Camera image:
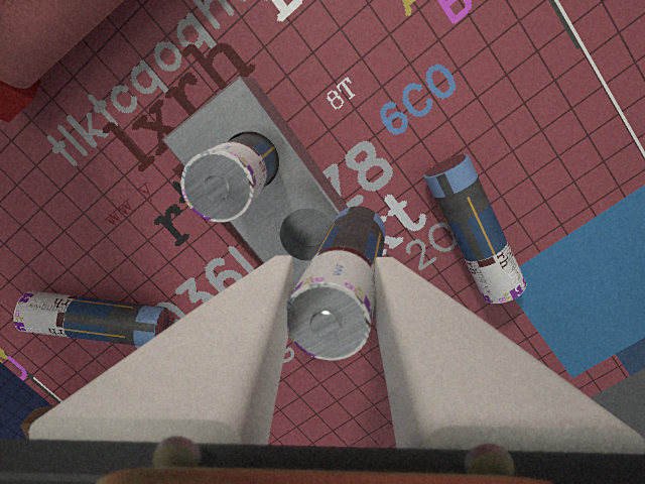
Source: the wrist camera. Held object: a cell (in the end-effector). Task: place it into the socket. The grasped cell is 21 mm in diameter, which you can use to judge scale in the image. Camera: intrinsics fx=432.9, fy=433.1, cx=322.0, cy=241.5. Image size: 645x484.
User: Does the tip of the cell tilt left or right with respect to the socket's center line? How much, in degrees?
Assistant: 9 degrees right
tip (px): (358, 232)
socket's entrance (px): (307, 235)
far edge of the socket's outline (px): (307, 260)
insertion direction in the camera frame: [0.03, -0.32, 0.95]
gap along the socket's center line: 13 mm
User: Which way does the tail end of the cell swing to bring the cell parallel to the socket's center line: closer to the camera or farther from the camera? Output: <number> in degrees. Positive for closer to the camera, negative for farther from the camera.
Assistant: 1
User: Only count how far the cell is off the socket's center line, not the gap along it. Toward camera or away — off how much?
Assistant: 6 mm toward the camera.
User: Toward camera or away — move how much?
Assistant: 6 mm away from the camera.
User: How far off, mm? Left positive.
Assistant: -20 mm
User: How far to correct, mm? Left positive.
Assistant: 20 mm
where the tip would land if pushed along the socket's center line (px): (356, 222)
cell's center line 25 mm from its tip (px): (350, 255)
